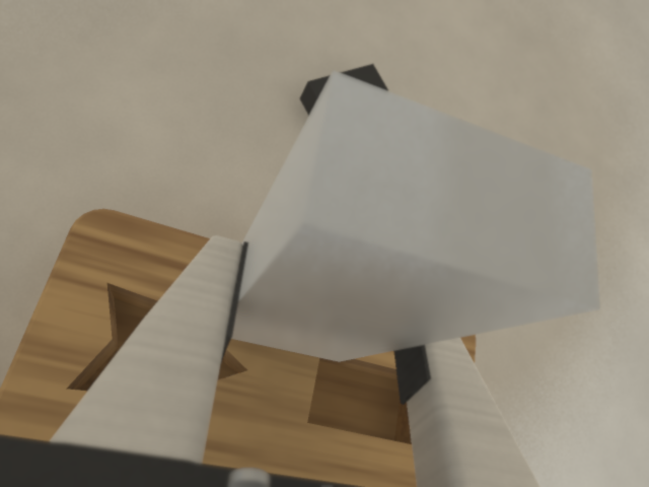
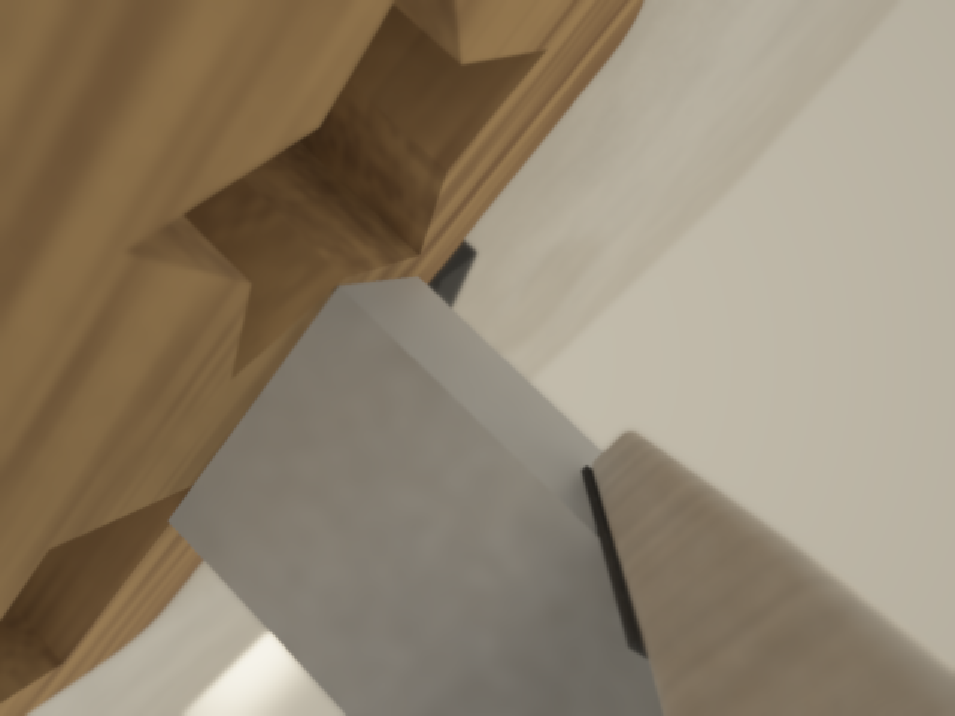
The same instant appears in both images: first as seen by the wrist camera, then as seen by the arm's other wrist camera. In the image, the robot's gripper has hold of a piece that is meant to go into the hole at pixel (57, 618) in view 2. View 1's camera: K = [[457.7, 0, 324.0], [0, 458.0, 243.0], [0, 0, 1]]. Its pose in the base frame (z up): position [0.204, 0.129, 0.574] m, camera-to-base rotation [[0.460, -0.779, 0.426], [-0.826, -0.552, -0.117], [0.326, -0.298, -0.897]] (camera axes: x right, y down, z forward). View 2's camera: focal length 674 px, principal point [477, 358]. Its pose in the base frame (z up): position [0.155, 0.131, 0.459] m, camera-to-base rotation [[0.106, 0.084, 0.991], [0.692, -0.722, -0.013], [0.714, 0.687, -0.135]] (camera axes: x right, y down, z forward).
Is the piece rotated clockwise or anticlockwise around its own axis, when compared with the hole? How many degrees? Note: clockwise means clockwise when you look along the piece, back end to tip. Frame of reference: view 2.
Anticlockwise, 2 degrees
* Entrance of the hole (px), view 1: [374, 399]
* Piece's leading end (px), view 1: [284, 315]
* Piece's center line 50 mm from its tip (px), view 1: [340, 278]
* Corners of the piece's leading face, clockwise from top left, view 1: [228, 267], [348, 298], [338, 361], [211, 334]
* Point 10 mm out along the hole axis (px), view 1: [388, 399]
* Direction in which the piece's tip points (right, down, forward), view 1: [-0.32, 0.30, 0.90]
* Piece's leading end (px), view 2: [296, 394]
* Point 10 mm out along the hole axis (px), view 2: [109, 678]
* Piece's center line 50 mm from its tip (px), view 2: [571, 672]
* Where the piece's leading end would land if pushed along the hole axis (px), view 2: [295, 393]
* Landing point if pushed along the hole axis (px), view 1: [284, 315]
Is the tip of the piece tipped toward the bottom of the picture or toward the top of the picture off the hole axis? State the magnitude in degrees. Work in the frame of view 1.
0 degrees
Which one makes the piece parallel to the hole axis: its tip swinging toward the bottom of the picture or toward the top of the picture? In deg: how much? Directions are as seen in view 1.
0 degrees
